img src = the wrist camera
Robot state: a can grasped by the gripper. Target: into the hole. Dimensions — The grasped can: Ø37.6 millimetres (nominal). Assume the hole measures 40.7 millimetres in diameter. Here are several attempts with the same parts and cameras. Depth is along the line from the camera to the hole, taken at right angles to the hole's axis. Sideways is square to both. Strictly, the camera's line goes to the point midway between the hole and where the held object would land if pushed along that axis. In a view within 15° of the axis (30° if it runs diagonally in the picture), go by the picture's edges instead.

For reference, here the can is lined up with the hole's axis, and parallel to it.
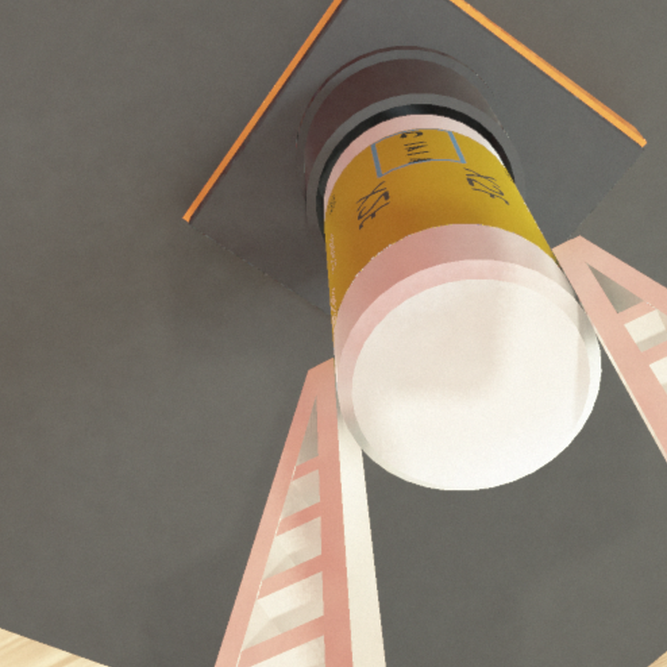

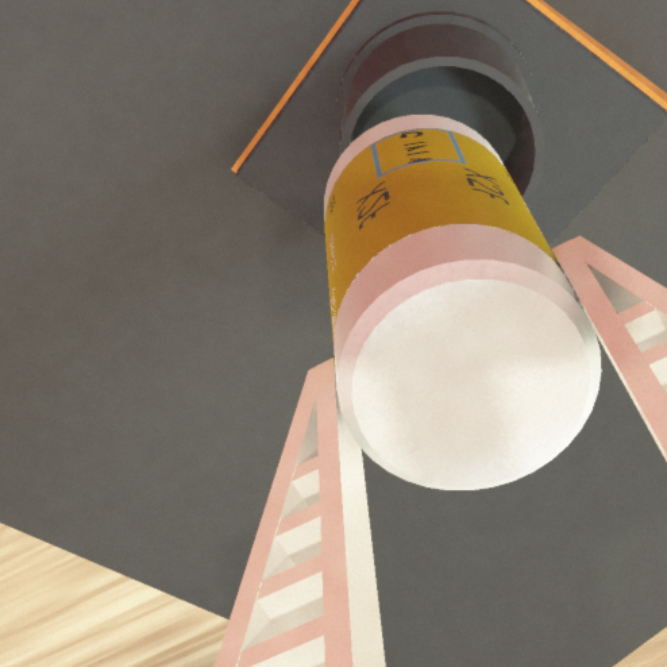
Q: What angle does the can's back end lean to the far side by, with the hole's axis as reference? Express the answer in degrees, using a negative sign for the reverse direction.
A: -1
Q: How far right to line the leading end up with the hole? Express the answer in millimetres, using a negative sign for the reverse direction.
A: 6
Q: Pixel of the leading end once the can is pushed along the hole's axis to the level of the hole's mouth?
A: (413, 167)
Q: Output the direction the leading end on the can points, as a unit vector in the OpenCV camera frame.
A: [0.00, -0.46, 0.89]

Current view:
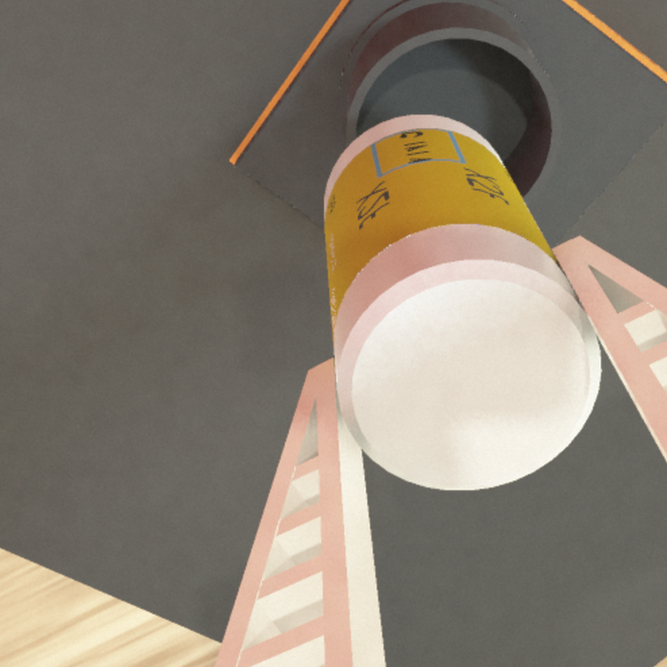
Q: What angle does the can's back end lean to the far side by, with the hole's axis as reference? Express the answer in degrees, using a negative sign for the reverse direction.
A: 1
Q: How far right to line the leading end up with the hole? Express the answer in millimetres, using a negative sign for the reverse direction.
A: 10
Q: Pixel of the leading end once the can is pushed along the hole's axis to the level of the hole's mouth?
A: (413, 184)
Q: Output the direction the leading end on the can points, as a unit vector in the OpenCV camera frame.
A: [0.00, -0.46, 0.89]

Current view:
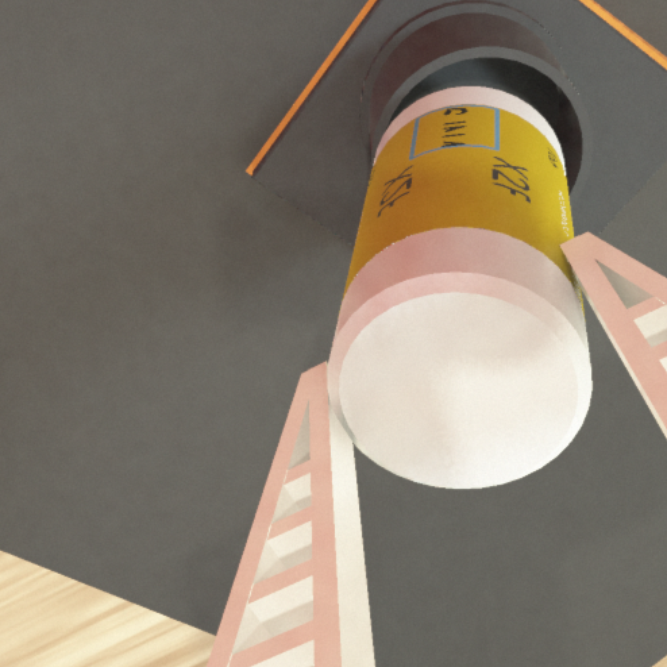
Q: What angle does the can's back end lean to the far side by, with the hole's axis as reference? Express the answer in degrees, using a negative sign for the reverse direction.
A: 2
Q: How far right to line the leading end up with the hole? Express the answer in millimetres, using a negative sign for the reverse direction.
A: 4
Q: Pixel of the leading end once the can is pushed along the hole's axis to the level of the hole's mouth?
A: (465, 164)
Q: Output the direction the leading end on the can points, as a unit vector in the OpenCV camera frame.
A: [0.15, -0.54, 0.83]

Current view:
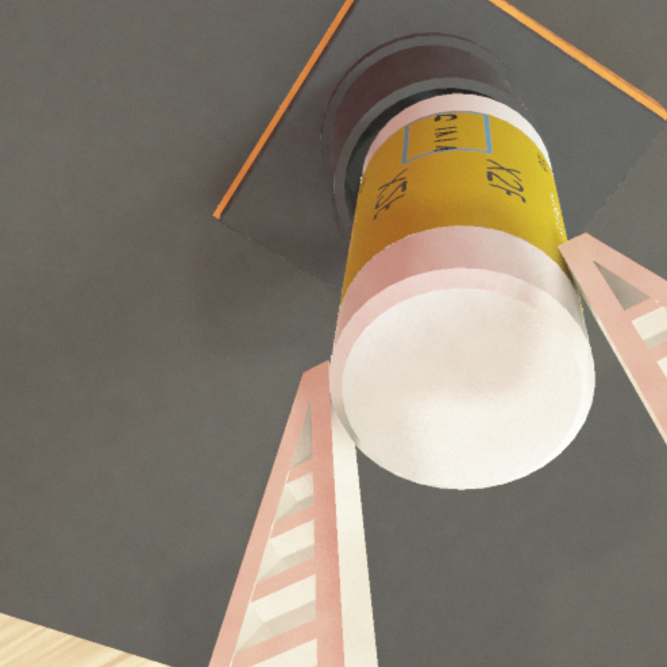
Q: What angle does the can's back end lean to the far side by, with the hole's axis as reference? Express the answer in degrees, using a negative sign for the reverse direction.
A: 1
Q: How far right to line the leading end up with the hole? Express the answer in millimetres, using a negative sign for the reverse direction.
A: -3
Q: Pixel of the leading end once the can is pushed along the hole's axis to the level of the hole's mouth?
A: (452, 174)
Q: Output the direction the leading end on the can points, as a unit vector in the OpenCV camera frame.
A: [0.12, -0.52, 0.85]

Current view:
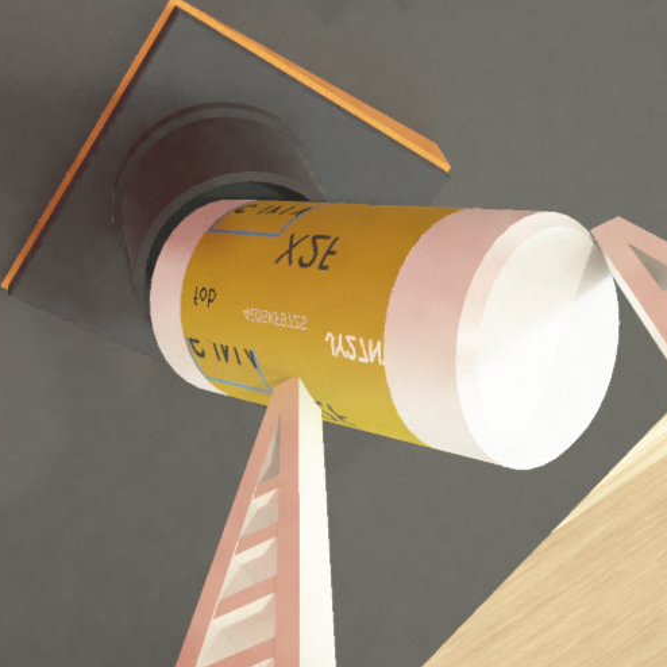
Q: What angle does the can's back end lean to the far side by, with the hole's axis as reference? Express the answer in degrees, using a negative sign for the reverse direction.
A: -10
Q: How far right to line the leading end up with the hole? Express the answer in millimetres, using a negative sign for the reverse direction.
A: 5
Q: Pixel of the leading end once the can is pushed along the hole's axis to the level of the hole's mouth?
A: (216, 272)
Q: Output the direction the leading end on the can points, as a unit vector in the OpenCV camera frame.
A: [-0.65, -0.13, 0.75]

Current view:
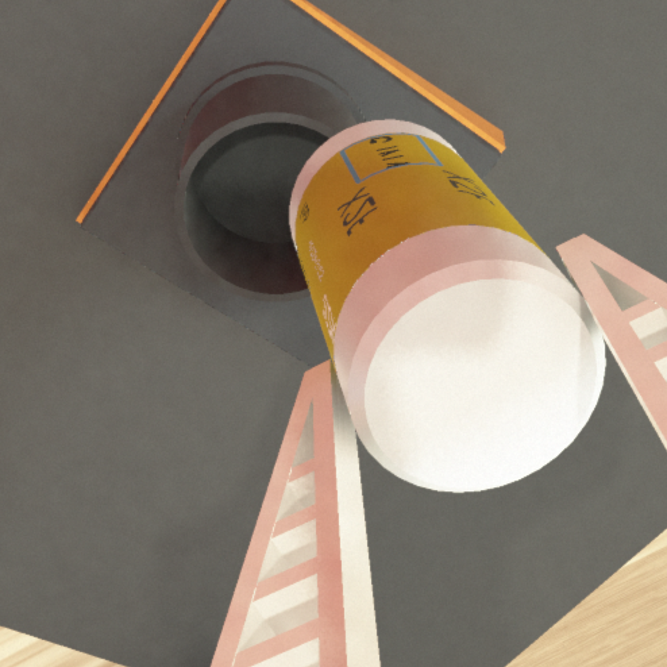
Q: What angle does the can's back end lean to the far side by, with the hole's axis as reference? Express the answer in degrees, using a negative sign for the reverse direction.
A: -2
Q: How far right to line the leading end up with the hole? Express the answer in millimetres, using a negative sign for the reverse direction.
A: -22
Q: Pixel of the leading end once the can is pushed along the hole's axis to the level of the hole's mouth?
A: (372, 177)
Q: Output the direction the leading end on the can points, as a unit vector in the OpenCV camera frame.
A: [-0.11, -0.45, 0.89]

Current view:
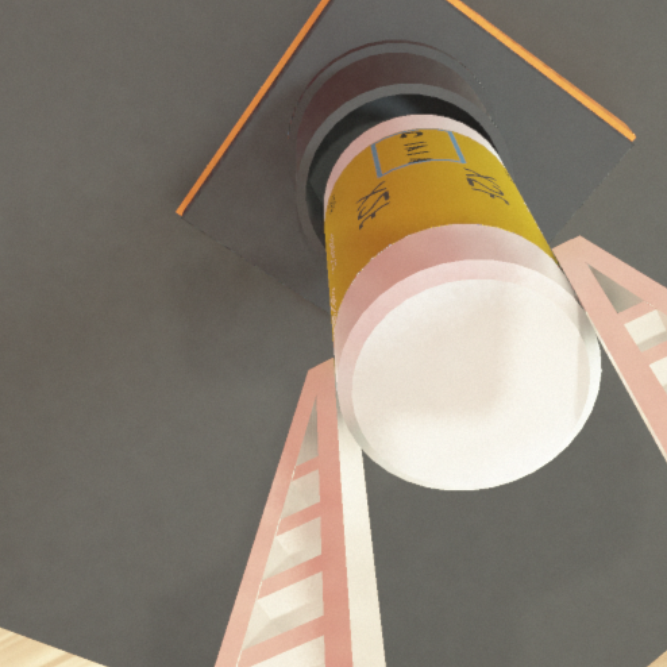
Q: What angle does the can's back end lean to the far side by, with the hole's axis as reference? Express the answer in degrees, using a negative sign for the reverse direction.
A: 1
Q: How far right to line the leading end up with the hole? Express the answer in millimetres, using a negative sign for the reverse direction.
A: -2
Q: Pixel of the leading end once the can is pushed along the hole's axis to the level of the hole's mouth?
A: (414, 198)
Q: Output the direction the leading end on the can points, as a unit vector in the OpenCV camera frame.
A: [0.00, -0.46, 0.89]
